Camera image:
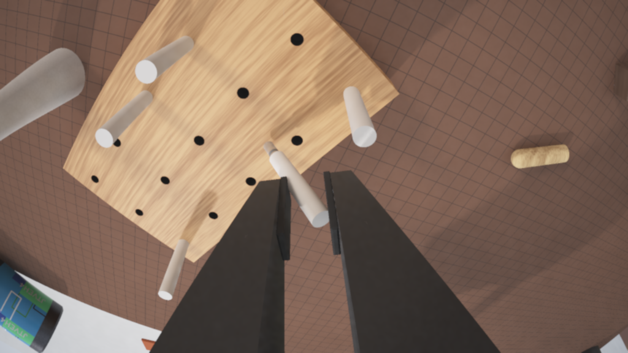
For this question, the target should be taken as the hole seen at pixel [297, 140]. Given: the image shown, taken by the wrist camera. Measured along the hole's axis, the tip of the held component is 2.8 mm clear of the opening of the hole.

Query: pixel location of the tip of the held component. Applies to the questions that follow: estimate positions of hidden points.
[268, 145]
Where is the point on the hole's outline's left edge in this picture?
[291, 139]
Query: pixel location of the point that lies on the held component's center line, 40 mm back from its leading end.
[321, 217]
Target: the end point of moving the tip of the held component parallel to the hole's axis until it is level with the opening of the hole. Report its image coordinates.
[268, 141]
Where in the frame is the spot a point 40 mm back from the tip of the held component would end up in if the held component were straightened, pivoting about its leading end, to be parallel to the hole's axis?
[253, 218]
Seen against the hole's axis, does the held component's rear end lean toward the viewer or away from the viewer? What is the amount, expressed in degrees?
away, 1.4°
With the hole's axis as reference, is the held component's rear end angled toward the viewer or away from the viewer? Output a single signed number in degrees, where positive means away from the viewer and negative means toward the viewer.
1.4
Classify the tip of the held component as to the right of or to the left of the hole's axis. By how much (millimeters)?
left, 10.3 mm
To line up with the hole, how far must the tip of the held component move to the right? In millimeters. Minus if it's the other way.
10.3
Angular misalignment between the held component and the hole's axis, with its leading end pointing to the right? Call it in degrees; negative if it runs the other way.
-28.0
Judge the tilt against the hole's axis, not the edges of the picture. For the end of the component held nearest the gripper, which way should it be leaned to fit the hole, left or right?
left
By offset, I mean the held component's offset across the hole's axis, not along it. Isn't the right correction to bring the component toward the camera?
Yes
